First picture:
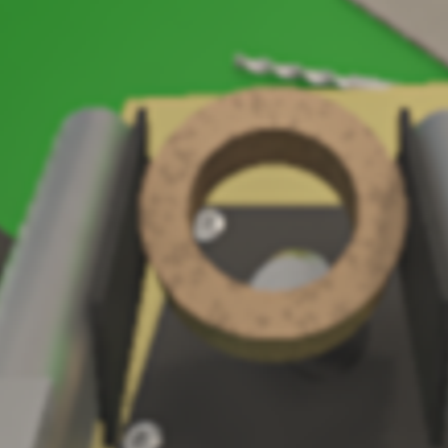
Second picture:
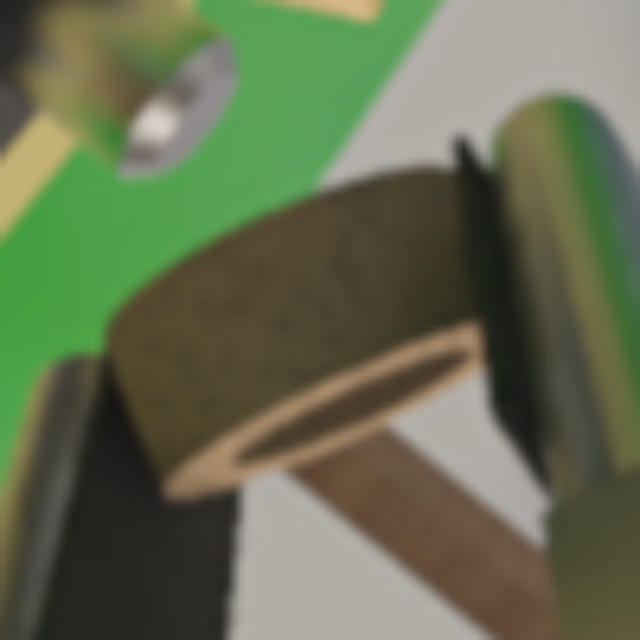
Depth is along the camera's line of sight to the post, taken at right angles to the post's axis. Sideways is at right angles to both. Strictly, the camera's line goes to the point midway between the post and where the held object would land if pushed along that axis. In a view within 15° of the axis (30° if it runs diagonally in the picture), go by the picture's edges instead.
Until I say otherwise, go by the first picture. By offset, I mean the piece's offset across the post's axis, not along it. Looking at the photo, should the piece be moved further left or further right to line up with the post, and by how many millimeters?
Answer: Further left, 3.7 mm
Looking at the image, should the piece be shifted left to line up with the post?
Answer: Yes
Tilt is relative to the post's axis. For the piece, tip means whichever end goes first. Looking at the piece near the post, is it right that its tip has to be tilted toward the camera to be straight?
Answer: Yes
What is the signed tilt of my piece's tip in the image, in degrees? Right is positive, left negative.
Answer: -12°
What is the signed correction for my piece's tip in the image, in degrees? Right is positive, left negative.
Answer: 12°
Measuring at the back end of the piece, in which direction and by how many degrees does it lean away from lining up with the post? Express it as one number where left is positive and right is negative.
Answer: -12°
